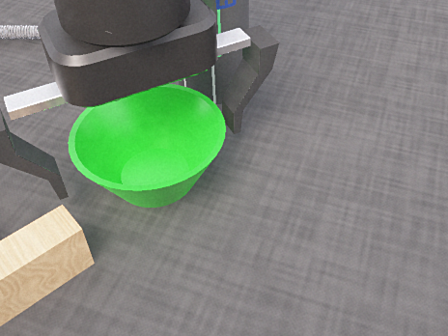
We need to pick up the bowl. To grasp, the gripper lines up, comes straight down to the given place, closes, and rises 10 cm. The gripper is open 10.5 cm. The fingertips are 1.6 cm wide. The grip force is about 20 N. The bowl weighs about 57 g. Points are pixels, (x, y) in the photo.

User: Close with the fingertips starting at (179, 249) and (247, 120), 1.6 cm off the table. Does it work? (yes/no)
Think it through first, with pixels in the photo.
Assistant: Way in: clear.
The fingers overlap it by 2.4 cm from their tips.
They only catch its edge, so the first finger pushes it aside.
Answer: no
